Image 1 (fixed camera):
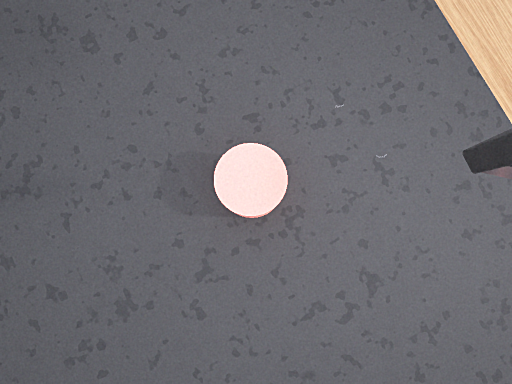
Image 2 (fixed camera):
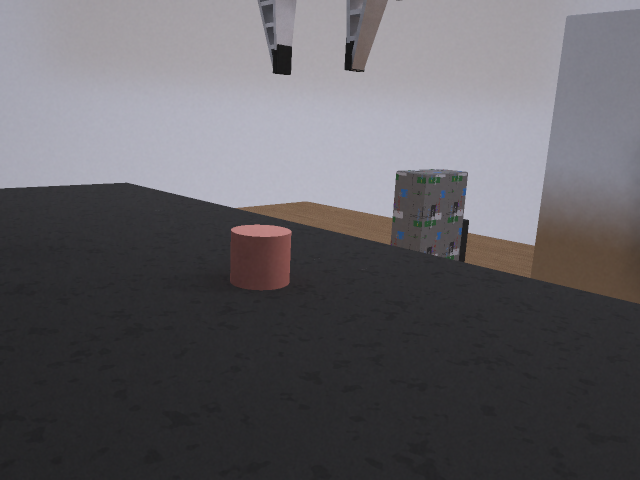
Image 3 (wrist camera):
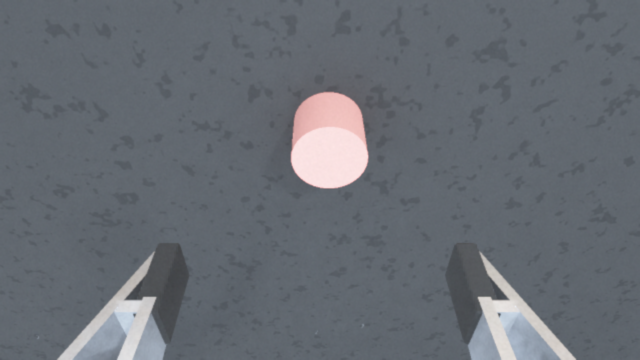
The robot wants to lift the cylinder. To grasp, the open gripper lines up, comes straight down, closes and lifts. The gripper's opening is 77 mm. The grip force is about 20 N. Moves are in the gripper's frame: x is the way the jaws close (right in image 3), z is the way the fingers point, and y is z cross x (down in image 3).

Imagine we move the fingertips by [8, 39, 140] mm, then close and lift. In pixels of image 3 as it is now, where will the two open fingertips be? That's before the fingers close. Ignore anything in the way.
[266, 118] and [394, 118]

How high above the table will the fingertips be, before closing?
17 mm

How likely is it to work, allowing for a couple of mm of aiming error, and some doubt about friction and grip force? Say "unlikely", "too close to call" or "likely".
too close to call

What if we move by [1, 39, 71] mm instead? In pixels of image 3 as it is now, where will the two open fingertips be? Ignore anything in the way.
[238, 194] and [399, 195]

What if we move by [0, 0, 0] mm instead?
[184, 259] and [447, 259]

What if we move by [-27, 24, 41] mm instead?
[154, 217] and [345, 218]

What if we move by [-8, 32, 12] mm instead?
[187, 290] and [400, 290]

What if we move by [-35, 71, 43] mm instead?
[163, 284] and [324, 284]

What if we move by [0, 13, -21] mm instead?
[176, 350] and [457, 350]

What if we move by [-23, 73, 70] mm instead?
[201, 244] and [347, 244]
